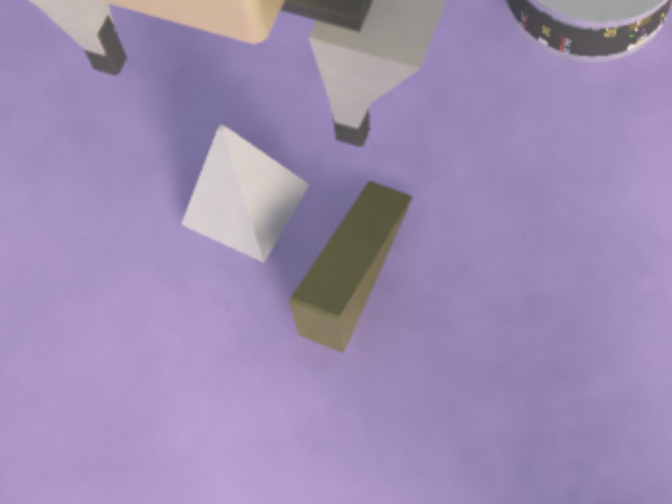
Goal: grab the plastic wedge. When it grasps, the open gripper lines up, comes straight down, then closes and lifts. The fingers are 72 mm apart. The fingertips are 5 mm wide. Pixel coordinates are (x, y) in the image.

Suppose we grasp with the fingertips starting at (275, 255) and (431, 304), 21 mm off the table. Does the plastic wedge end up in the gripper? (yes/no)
yes
